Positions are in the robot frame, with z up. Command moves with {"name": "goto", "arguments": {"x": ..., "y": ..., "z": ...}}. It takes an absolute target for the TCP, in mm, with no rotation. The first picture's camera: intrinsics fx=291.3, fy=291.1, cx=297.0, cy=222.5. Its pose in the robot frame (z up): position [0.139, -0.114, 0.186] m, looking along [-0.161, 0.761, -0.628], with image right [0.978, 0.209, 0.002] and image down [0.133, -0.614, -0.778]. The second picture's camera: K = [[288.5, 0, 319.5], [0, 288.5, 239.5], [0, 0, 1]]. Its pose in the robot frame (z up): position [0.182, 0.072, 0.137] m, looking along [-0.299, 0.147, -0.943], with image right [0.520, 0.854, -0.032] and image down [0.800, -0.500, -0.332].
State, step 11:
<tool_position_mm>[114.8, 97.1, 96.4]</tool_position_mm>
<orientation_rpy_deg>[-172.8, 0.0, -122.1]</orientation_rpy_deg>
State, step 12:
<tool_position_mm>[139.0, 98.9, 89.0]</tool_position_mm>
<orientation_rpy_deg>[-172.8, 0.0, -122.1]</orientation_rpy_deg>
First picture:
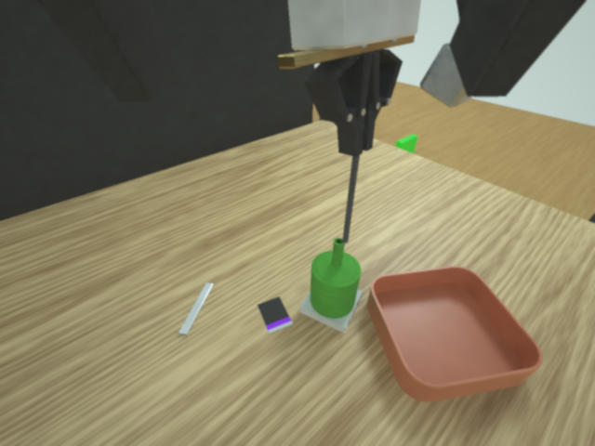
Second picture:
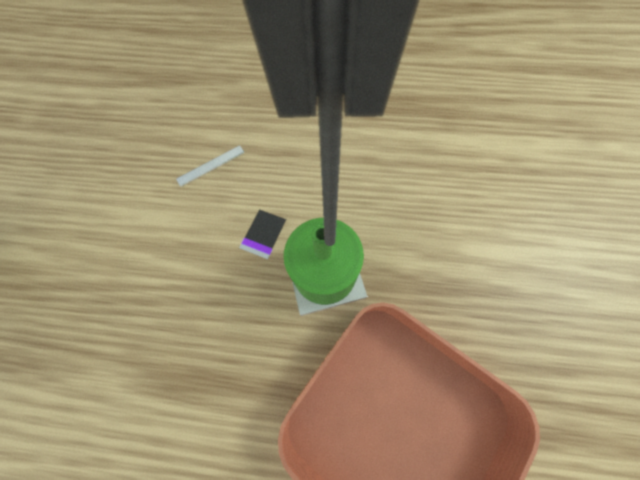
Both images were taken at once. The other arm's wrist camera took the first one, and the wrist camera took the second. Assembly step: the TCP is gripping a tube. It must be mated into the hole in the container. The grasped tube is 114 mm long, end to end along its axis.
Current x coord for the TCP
139.0

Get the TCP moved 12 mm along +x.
{"name": "goto", "arguments": {"x": 151.0, "y": 98.9, "z": 89.0}}

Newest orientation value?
[-172.8, 0.0, -122.1]
